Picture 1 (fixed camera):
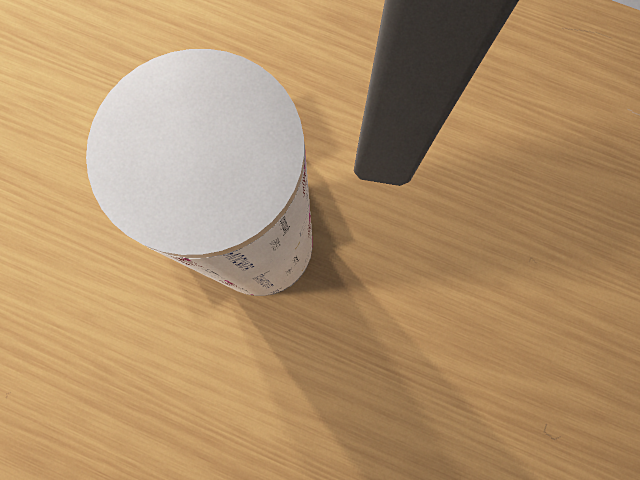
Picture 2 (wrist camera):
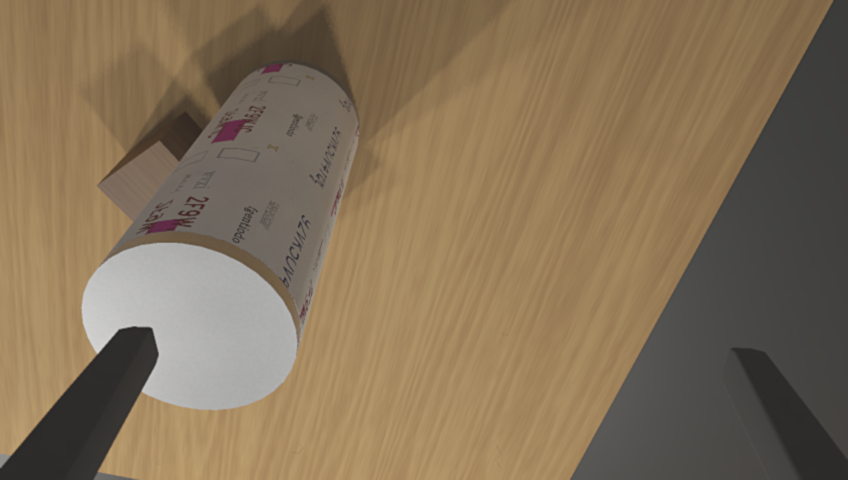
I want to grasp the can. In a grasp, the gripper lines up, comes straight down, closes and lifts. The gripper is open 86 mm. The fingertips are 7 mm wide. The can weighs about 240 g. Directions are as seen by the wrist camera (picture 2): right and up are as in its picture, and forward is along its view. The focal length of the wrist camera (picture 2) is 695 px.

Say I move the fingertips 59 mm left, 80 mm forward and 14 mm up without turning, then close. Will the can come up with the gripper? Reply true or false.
true
